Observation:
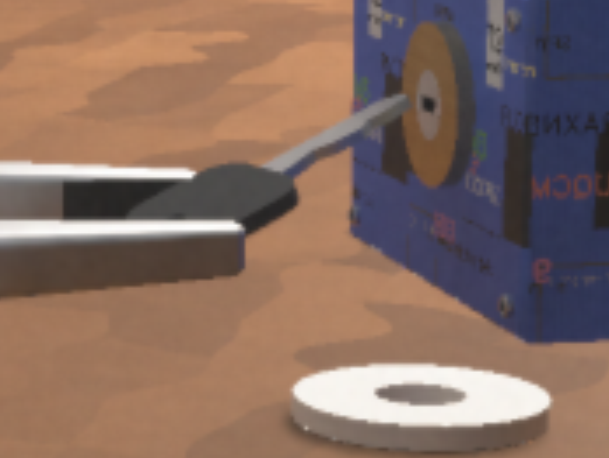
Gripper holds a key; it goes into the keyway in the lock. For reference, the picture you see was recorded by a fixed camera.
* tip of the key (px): (407, 100)
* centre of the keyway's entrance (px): (428, 104)
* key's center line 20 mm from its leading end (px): (318, 150)
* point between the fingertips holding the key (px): (221, 221)
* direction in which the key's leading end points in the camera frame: [0.86, -0.44, 0.28]
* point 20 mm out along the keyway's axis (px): (318, 108)
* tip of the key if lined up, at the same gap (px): (407, 105)
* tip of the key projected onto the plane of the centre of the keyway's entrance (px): (428, 100)

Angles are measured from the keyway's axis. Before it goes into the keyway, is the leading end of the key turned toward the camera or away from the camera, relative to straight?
away

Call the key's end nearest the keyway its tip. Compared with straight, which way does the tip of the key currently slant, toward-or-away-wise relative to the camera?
Away from the camera

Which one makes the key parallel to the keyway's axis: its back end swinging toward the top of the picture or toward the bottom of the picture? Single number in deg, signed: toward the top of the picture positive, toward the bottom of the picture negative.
24

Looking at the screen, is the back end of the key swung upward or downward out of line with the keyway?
downward

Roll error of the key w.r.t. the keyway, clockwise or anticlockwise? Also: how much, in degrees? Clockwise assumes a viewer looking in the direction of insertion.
Can't tell exactly from this view: probably between 12° clockwise and 33° anticlockwise. A closer look or another angle would help.
